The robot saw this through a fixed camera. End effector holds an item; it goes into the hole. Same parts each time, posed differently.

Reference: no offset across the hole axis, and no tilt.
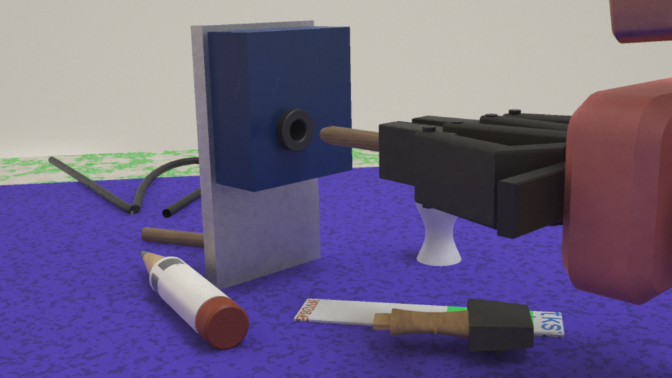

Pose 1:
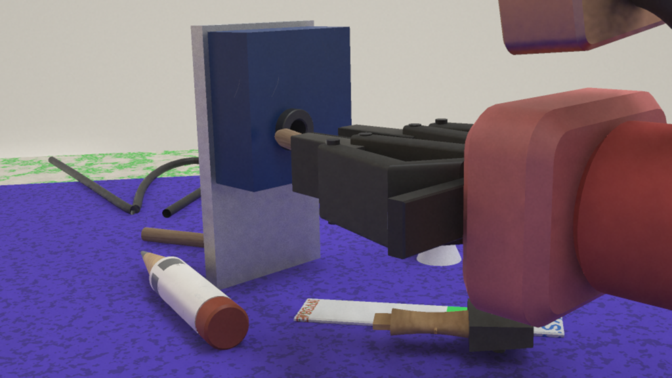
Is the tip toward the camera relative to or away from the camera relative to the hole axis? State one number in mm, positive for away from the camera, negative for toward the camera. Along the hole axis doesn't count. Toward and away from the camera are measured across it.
-14
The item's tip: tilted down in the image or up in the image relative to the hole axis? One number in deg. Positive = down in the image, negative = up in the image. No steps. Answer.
-5
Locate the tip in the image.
(280, 135)
